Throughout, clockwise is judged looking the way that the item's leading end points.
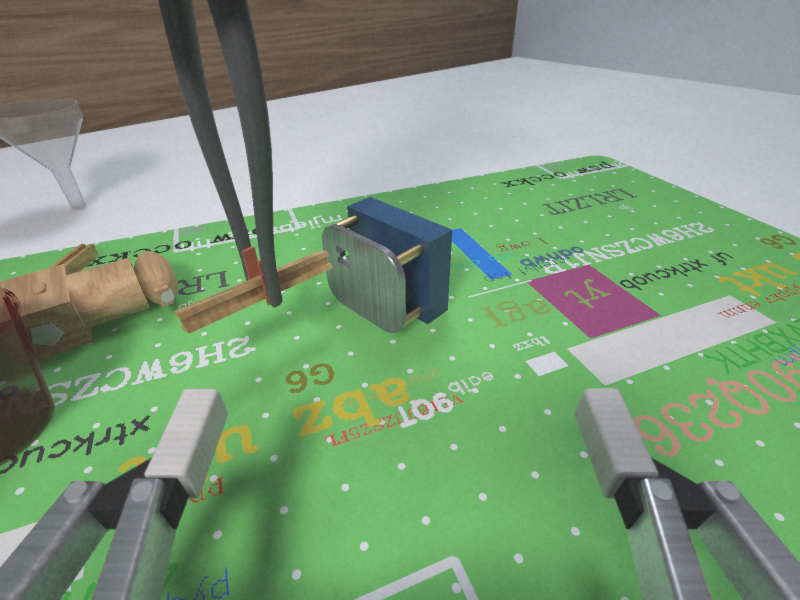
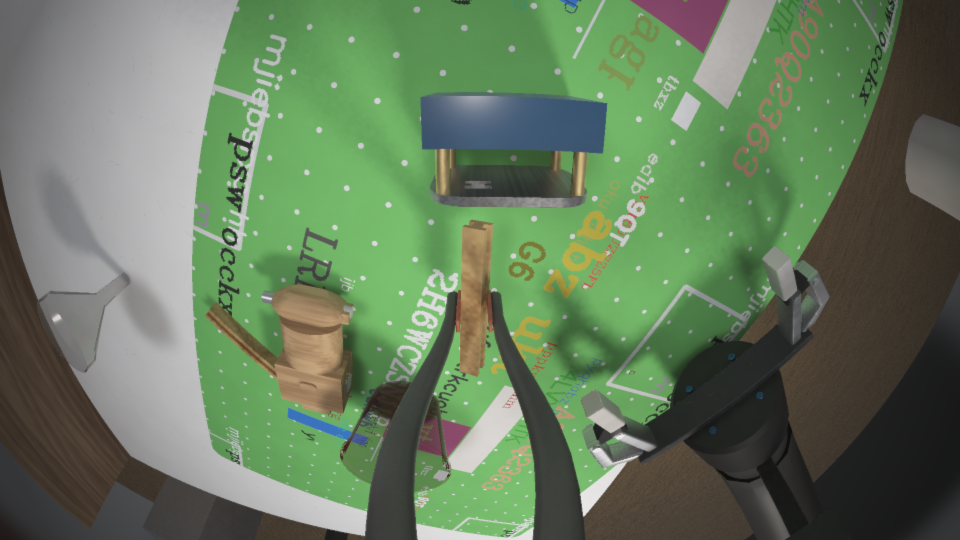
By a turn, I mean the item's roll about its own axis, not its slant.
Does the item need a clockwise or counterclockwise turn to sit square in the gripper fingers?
Clockwise

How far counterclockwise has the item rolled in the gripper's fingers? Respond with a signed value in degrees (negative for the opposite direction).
22.5
